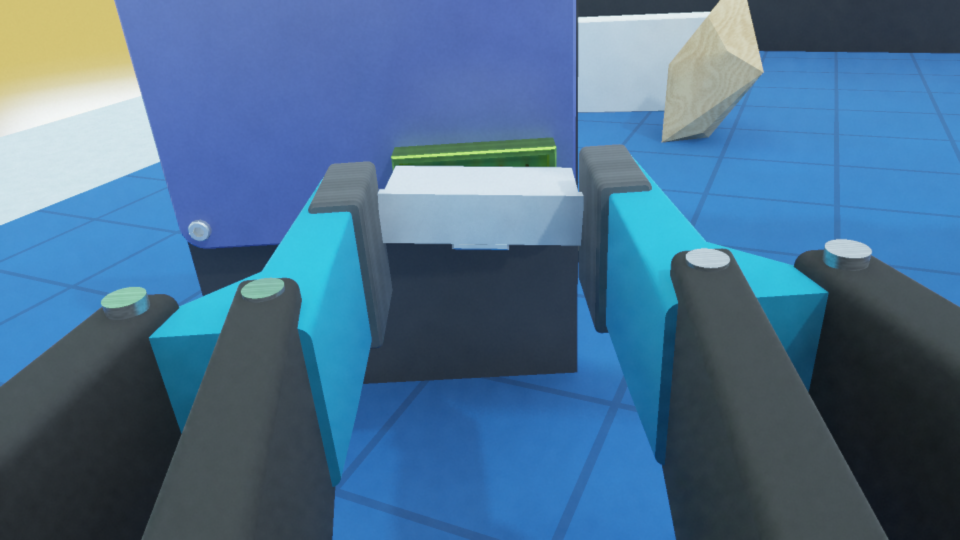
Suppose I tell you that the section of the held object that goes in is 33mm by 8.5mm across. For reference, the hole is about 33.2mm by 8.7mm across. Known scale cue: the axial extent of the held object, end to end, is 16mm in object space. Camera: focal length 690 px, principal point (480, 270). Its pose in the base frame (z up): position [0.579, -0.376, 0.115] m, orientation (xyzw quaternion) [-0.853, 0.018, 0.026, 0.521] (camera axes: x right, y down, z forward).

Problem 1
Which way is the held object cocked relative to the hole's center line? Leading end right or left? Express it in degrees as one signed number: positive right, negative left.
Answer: +2
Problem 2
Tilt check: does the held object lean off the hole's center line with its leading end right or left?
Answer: right
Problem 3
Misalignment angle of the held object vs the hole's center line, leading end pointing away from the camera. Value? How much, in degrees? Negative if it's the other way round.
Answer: +1
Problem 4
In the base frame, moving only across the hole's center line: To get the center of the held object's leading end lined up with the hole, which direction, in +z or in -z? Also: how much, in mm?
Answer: 5.7 mm -z
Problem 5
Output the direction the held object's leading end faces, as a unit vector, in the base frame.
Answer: [0.04, 1.00, -0.02]
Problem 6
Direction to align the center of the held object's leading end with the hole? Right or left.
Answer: left
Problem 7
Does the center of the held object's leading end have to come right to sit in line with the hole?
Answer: no
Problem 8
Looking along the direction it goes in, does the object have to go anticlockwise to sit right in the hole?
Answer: Yes
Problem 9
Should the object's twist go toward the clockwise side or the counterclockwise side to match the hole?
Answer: counterclockwise
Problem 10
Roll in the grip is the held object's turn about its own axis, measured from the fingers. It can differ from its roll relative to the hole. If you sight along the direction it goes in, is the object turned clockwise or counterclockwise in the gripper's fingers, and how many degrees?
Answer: Clockwise, 4 degrees
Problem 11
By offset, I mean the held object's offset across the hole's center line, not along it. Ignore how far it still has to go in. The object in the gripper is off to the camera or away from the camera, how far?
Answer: To the camera, 5.8 mm.
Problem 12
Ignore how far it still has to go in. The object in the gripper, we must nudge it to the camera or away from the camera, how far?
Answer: Away from the camera, 5.8 mm.
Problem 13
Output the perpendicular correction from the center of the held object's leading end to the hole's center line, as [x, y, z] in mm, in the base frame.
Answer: [-2.0, 0.0, -5.7]
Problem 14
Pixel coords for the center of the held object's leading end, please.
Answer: (483, 187)
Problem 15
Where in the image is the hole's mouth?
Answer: (475, 177)
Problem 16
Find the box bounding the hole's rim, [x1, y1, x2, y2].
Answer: [398, 154, 550, 200]
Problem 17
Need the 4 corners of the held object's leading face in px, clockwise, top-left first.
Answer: (396, 165), (571, 167), (568, 209), (398, 207)
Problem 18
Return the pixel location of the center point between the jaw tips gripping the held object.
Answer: (481, 223)
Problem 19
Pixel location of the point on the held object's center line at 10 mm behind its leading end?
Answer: (481, 206)
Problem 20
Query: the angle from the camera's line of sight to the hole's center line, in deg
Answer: 20
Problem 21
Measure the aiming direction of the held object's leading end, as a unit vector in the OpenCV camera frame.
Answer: [0.03, -0.44, 0.90]
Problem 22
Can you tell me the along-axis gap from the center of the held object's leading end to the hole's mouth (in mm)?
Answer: 22.0
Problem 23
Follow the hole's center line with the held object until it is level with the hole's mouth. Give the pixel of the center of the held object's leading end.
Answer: (482, 152)
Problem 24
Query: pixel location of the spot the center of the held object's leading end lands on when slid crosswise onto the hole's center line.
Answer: (474, 216)
